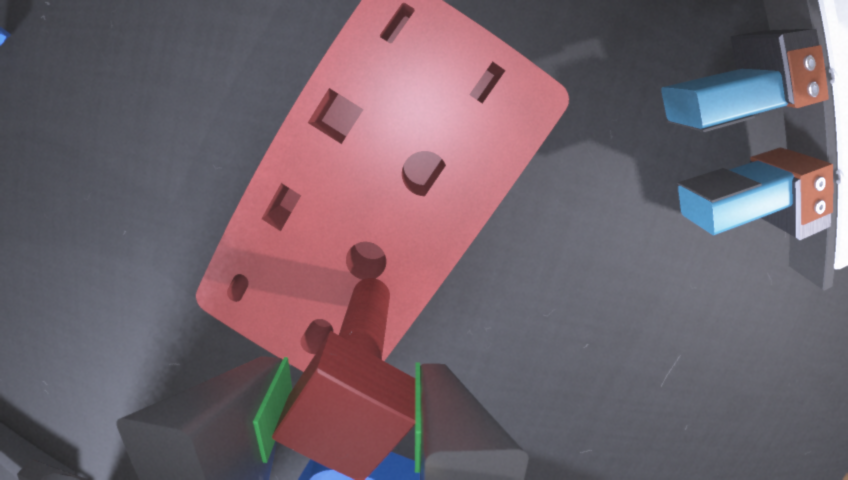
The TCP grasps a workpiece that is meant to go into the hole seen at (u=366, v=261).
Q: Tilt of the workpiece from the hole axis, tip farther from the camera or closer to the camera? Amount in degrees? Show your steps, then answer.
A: If it were straight, the workpiece would be seen about 24° from end-on
It's seen about 24° from end-on
Its rear end leans 24 - 24 = 0°
Answer: 0°
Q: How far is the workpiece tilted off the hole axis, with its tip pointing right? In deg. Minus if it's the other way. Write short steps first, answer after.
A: Tip at (371, 294)
50 mm back along its center line: (353, 373)
If it were straight, that would be at (353, 373)
The difference has a component of 0.0 px left
At about 4.01 px/mm, that's 0.0 / 4.01 = 0.0 mm
Its rear end leans asin(0.0 / 50) = 0° that way
Answer: 0
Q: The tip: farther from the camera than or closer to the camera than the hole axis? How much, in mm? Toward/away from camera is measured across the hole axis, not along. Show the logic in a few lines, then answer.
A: Tip at (371, 294), hole at (366, 261)
Gap along the axis ≈ 0.1 mm
Pushed straight in, it lands at (371, 294)
Its miss has a component of 30.2 px farther from the camera
Scale that way ≈ 2.68 px/mm
Offset = 30.2 / 2.68 = 11.3 mm
Answer: 11.3 mm farther
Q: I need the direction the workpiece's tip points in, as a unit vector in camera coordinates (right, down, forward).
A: [-0.02, -0.29, 0.96]
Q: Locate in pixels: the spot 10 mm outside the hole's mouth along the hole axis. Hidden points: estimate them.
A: (362, 271)
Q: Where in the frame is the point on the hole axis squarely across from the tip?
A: (366, 261)
